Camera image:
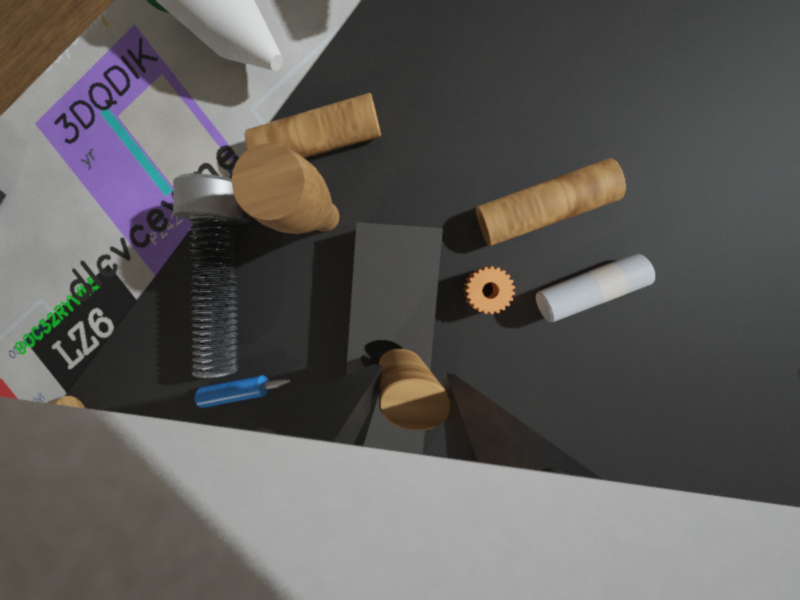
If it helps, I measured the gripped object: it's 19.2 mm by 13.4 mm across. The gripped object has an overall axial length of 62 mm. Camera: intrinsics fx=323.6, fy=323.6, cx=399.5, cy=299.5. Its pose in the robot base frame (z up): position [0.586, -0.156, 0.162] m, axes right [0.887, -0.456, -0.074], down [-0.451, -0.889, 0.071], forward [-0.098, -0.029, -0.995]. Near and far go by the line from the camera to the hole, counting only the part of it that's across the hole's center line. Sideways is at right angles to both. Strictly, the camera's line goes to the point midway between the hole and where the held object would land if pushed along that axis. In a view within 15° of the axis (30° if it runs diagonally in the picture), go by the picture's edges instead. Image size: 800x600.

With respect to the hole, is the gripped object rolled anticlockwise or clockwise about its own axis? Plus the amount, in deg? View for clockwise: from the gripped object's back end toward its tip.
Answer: 1.3° clockwise
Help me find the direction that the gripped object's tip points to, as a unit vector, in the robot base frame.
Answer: [-0.16, -0.02, -0.99]
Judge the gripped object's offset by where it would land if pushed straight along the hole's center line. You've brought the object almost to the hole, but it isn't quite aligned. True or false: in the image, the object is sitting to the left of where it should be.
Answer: False
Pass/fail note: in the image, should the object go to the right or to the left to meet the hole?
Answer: To the left
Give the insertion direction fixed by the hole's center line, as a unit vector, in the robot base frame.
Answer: [0.00, 0.00, -1.00]
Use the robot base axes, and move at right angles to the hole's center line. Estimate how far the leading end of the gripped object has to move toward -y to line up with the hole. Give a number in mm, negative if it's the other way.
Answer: -5.7
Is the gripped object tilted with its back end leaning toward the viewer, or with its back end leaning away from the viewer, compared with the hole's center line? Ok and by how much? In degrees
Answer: 7.7° toward
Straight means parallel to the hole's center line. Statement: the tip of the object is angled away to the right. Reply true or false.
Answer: false
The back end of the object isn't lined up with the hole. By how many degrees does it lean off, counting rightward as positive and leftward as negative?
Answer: +5.3°
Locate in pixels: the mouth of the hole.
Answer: (383, 357)
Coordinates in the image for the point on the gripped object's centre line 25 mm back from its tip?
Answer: (405, 375)
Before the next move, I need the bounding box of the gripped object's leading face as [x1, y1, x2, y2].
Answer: [380, 349, 421, 377]
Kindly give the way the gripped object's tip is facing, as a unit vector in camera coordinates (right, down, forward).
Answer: [-0.06, 0.02, 1.00]
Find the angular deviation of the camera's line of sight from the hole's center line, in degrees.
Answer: 15.8
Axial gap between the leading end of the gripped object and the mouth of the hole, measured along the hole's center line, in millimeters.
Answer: 2.8 mm
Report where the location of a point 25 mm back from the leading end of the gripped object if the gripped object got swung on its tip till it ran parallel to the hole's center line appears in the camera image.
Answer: (396, 381)
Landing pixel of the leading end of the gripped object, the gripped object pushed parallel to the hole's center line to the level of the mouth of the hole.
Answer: (401, 362)
